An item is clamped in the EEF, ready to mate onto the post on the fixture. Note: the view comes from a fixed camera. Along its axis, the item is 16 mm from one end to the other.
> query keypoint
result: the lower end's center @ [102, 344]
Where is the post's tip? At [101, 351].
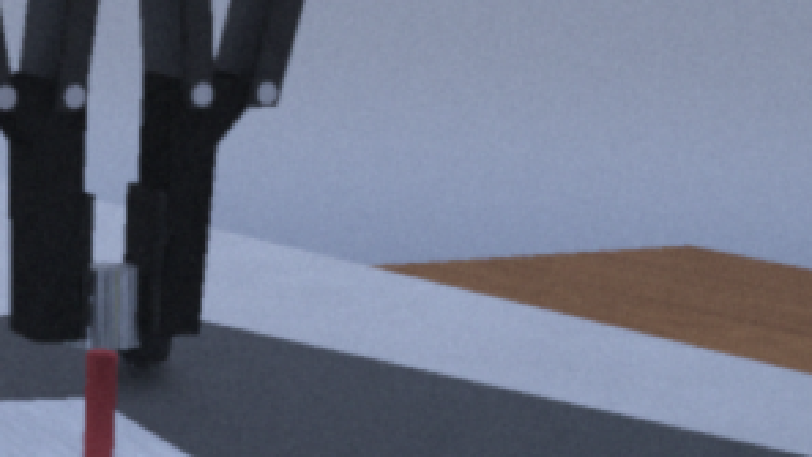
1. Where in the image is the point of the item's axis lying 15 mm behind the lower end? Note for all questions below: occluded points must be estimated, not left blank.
[104, 271]
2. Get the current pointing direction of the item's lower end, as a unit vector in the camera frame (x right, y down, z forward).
[-0.02, 1.00, 0.09]
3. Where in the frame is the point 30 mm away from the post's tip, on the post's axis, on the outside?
[106, 211]
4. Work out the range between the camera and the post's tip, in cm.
54.5 cm
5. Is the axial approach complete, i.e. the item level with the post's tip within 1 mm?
No
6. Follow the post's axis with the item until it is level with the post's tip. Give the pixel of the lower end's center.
[101, 367]
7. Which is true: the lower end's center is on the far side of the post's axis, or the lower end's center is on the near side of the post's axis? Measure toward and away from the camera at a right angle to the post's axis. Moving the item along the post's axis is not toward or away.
Near side
